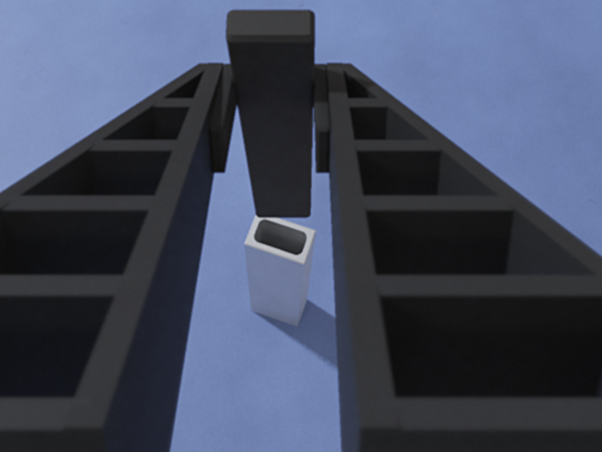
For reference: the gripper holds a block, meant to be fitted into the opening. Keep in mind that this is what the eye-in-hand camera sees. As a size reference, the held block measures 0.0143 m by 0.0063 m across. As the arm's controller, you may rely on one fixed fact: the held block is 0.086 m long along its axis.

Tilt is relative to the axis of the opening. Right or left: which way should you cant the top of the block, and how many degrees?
Right, 1.9 degrees
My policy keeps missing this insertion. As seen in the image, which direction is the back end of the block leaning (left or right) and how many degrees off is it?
Left, 1.9 degrees
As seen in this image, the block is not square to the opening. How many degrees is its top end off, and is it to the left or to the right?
1.9 degrees, to the left
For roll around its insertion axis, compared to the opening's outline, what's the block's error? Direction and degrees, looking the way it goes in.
Counterclockwise 18.6°
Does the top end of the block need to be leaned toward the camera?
No
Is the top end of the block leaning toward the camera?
Yes
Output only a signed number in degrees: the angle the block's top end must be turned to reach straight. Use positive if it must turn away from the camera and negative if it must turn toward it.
2.0
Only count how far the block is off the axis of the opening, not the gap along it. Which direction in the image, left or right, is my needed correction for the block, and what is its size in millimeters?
Left, 0.6 mm
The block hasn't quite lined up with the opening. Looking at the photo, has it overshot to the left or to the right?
It has overshot to the right.
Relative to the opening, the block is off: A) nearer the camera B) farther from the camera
A
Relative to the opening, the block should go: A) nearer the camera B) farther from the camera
B
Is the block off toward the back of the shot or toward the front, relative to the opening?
Toward the front
